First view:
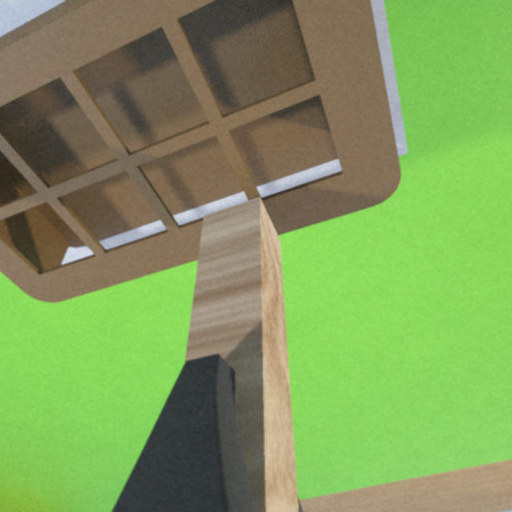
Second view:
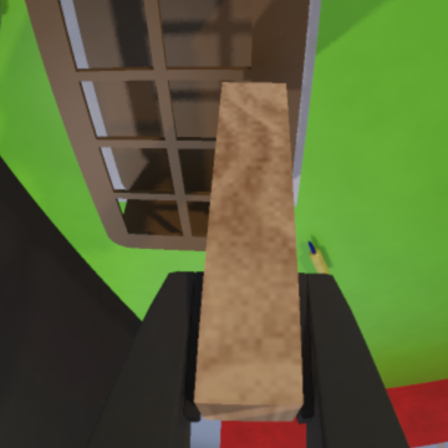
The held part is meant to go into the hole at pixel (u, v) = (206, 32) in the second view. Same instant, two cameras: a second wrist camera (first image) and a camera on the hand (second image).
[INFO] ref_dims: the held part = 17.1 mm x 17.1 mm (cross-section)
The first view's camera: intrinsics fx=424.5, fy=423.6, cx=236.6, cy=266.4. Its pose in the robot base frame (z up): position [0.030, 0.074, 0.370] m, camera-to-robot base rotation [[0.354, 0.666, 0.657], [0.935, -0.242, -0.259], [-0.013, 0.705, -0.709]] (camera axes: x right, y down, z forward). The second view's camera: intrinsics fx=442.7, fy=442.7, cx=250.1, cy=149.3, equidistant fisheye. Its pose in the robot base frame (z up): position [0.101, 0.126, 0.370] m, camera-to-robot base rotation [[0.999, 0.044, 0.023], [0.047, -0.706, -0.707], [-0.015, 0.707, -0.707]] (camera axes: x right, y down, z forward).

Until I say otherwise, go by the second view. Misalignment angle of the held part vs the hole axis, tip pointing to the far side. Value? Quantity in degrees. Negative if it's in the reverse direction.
-1
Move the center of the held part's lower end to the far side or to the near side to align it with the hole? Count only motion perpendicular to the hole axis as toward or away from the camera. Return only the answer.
near side
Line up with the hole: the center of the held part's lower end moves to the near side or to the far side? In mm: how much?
near side, 17.4 mm
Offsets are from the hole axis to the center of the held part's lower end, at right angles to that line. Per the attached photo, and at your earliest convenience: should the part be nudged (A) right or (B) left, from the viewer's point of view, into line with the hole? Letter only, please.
B
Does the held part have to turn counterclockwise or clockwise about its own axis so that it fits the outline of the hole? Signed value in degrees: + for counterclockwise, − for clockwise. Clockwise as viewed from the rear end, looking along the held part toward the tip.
0
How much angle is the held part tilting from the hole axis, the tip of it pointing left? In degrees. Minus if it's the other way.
0
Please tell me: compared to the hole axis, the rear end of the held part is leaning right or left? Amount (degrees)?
0 degrees
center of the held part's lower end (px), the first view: [242, 227]
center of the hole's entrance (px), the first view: [287, 152]
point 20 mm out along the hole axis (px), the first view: [293, 195]
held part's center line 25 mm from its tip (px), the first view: [241, 291]
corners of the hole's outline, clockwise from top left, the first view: [228, 130], [319, 94], [342, 173], [261, 201]
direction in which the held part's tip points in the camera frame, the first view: [0.03, -0.71, 0.71]
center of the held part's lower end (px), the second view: [253, 106]
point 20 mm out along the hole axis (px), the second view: [198, 75]
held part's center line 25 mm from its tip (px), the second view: [252, 174]
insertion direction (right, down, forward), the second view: [0.01, -0.71, 0.71]
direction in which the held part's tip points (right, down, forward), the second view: [0.02, -0.72, 0.70]
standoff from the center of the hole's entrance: 8.8 mm
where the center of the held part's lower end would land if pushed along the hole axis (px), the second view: [254, 88]
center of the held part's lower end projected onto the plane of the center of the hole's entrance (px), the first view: [243, 209]
